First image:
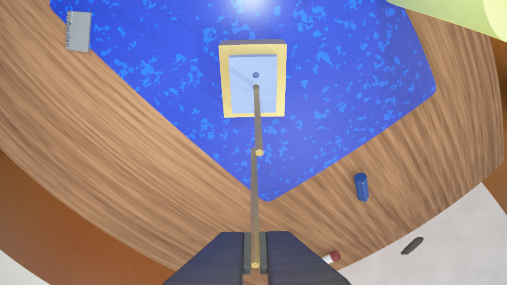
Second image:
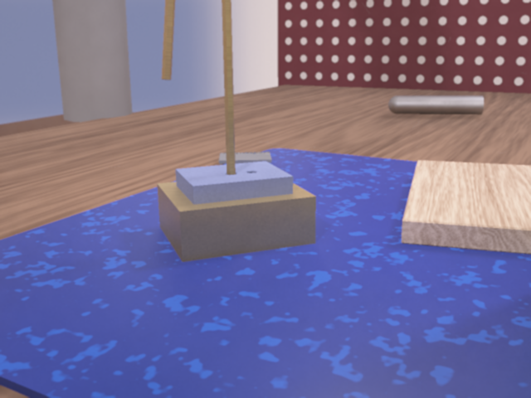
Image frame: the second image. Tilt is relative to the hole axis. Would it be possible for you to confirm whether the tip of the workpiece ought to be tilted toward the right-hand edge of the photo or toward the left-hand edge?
It ought to be tilted toward the right-hand edge.

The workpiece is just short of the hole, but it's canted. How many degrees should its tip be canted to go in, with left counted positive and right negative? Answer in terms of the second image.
-6°

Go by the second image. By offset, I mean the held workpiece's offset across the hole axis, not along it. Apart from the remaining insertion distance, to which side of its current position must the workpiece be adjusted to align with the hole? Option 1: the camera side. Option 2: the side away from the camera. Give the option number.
2

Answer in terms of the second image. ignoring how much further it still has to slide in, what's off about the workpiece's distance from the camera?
it's too close

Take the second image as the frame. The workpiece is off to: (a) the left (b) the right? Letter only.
a
